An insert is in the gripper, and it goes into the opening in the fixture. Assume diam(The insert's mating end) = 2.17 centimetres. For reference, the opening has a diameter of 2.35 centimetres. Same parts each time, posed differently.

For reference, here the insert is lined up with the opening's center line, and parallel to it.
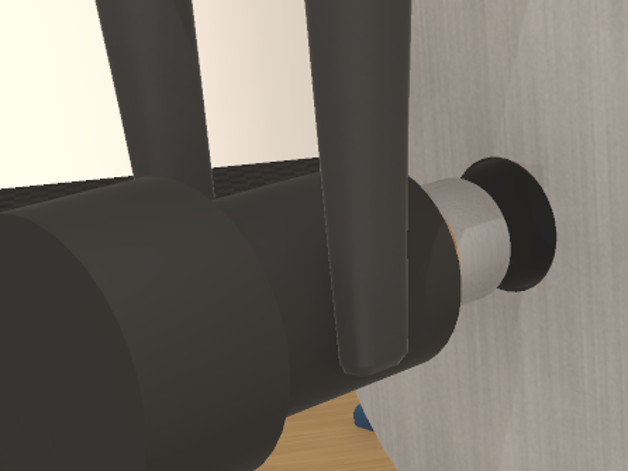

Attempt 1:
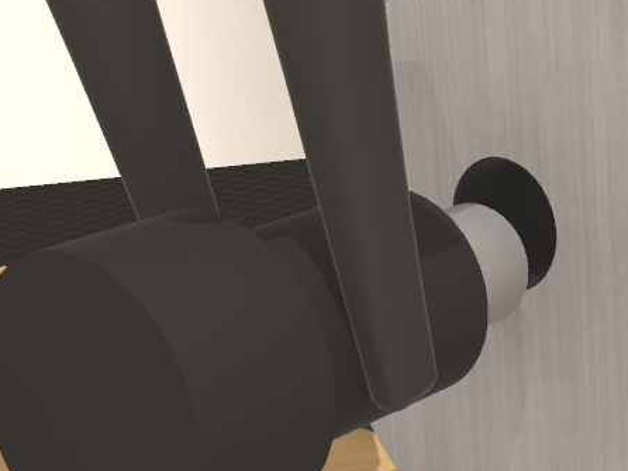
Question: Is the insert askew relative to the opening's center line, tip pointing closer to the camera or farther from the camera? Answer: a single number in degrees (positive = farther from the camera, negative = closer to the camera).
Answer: 3
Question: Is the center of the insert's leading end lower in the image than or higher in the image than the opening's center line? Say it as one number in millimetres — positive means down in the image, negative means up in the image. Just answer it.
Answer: 5
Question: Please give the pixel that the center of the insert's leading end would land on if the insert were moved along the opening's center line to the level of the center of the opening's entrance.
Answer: (507, 252)
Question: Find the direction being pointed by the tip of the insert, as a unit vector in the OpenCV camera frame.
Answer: [0.60, -0.29, 0.74]

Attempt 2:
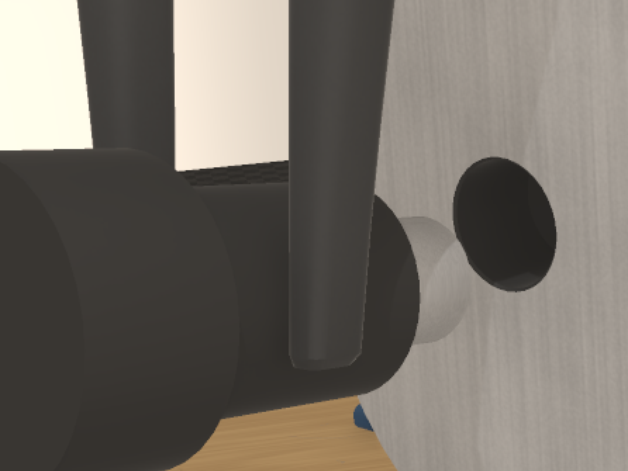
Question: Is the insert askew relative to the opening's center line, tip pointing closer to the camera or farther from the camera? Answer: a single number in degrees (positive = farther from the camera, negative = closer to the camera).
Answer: 4
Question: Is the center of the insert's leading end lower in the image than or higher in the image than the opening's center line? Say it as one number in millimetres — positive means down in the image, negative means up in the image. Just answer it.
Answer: 5
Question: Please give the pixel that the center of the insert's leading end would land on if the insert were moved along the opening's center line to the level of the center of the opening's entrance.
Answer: (501, 252)
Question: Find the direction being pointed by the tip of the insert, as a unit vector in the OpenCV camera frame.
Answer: [0.63, -0.12, 0.77]

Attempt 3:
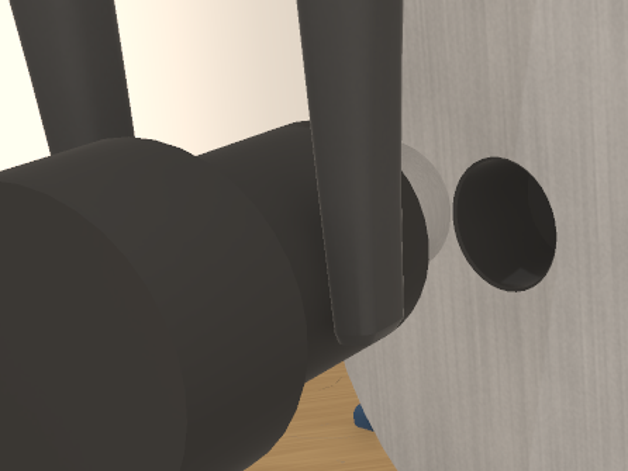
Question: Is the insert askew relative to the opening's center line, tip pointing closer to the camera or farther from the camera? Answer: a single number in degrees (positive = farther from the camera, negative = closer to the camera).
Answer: 14
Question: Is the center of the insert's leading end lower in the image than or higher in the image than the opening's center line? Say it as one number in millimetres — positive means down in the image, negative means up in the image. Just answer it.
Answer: -9
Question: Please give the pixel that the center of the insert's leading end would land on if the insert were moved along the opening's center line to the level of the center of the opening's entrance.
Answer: (523, 166)
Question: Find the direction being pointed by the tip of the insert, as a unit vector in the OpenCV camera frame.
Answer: [0.43, -0.32, 0.84]

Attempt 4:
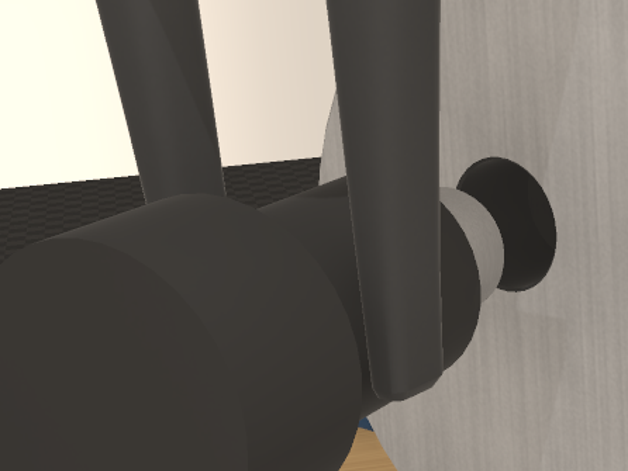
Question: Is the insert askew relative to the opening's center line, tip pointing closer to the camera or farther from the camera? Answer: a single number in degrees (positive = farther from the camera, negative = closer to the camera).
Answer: 11
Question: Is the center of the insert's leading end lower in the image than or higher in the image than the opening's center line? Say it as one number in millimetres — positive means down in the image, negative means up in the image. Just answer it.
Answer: 1
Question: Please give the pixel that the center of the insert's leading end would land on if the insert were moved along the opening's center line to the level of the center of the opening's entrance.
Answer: (513, 226)
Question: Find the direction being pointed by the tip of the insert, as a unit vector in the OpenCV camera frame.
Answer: [0.47, -0.31, 0.82]

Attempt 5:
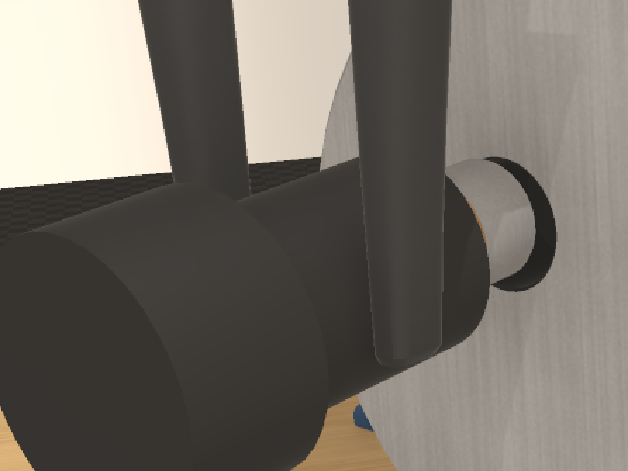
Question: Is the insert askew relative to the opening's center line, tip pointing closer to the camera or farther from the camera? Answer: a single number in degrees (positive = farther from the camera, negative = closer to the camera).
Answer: -1
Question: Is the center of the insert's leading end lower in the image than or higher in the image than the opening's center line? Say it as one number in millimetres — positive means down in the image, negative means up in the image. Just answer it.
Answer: -2
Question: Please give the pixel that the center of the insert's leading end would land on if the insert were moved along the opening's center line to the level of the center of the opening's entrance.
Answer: (504, 212)
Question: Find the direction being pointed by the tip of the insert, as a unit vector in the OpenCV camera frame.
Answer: [0.64, -0.35, 0.69]

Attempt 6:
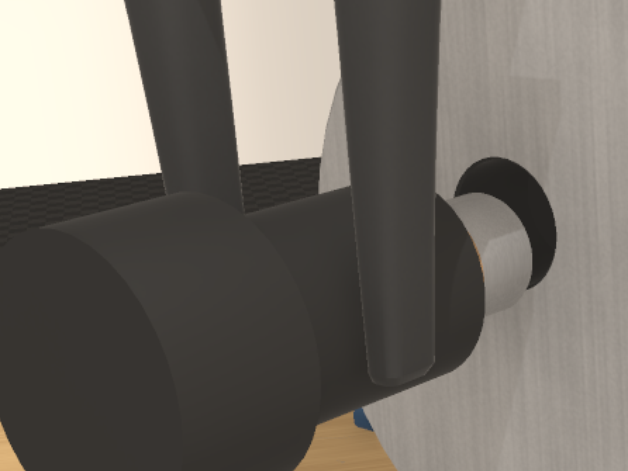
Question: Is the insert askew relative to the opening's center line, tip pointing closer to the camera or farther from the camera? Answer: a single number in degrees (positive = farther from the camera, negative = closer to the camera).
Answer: 0
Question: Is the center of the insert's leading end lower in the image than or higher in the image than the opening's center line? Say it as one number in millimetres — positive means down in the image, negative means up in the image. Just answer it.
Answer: 4
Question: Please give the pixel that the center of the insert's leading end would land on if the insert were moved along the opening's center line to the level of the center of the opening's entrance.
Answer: (497, 247)
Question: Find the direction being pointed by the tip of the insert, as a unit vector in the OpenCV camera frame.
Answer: [0.65, -0.28, 0.71]

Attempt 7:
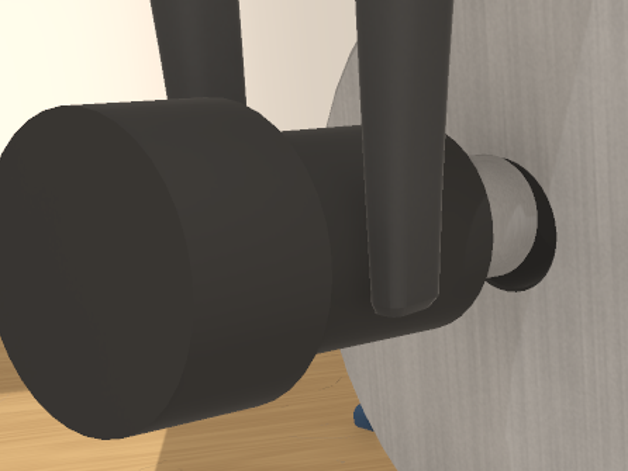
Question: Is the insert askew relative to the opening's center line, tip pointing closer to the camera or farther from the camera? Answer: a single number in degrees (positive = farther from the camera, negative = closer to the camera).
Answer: 3
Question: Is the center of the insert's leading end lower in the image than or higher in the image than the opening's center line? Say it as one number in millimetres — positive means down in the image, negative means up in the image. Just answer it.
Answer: -2
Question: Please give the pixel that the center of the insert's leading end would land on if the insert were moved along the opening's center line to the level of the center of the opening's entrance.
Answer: (497, 213)
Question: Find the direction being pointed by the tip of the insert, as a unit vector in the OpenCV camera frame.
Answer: [0.63, -0.17, 0.76]
